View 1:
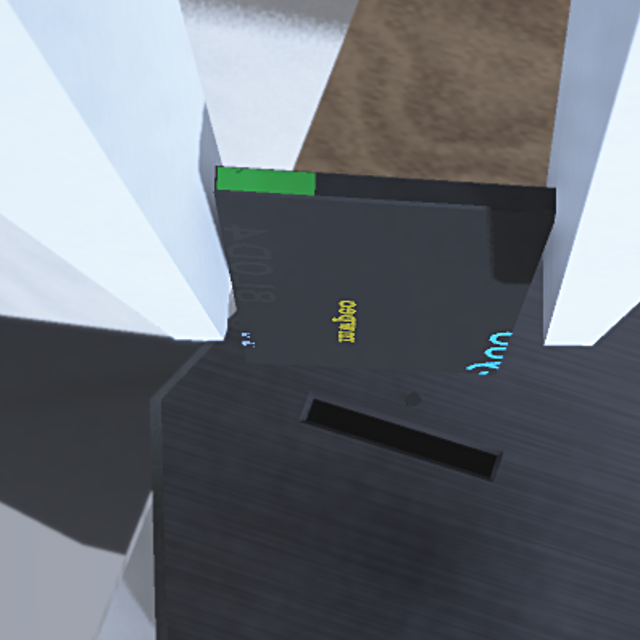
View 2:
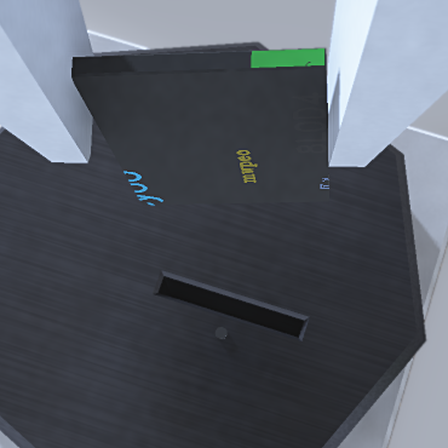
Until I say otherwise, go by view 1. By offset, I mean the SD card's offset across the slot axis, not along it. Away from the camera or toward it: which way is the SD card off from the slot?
toward
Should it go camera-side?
No.
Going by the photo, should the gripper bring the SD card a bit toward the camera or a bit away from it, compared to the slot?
A bit away from the camera, 4.7 mm.
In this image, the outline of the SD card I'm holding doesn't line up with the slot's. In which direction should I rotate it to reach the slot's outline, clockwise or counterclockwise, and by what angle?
Clockwise, 17°.
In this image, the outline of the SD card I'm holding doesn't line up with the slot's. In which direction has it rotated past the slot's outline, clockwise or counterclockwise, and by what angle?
Counterclockwise, 17°.
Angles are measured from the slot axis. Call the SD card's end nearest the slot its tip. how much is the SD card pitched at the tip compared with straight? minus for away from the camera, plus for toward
-2°
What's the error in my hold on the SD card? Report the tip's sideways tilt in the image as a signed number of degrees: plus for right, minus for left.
-5°
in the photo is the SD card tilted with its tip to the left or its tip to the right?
left
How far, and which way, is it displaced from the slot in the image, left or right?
2.1 mm left
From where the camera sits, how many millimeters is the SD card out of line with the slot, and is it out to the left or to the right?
2.1 mm, to the left
